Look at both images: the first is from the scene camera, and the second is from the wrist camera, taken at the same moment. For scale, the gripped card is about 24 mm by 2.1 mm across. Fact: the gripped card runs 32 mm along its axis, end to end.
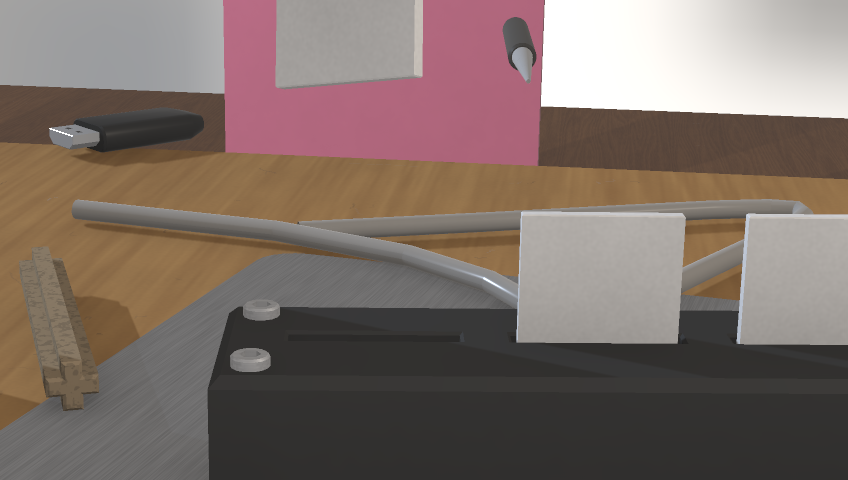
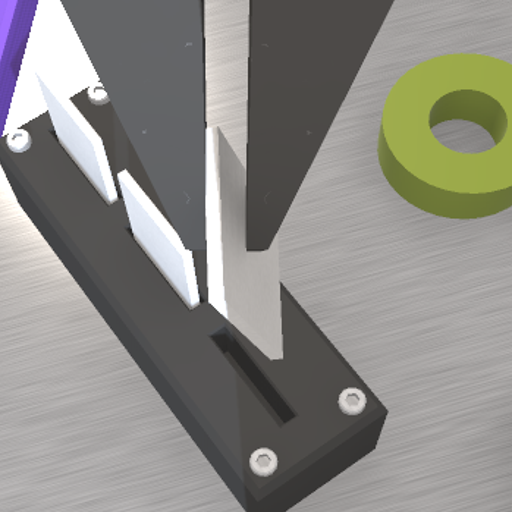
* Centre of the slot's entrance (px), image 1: [374, 336]
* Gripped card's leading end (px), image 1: [347, 83]
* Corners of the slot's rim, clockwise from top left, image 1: [288, 331], [459, 332], [461, 341], [287, 339]
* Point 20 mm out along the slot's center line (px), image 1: [375, 206]
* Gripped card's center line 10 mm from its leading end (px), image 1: [347, 12]
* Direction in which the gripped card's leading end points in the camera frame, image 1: [-0.01, 1.00, -0.04]
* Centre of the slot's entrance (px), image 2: [252, 374]
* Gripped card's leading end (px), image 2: [274, 289]
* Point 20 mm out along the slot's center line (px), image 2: [250, 330]
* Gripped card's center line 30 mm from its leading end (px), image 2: [217, 218]
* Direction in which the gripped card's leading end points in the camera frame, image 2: [0.30, 0.13, 0.95]
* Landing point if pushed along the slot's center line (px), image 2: [273, 382]
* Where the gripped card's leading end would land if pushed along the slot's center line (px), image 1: [345, 341]
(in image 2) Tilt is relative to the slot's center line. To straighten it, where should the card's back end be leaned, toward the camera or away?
It should be leaned away from the camera.
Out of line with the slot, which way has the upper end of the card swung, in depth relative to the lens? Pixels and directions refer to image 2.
Toward the lens
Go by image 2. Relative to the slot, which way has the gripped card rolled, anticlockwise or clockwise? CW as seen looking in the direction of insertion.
Clockwise
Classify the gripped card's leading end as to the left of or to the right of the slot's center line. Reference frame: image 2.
Right
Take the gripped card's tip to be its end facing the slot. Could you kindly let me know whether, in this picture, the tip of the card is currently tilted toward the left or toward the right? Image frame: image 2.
The tip is tilted toward the right.
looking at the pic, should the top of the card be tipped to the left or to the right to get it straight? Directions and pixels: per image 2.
right
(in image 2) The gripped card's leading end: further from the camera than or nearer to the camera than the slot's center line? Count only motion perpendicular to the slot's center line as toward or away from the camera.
Nearer
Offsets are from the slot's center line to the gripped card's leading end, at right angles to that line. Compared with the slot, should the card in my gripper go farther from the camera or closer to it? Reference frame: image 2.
It should go farther from the camera.
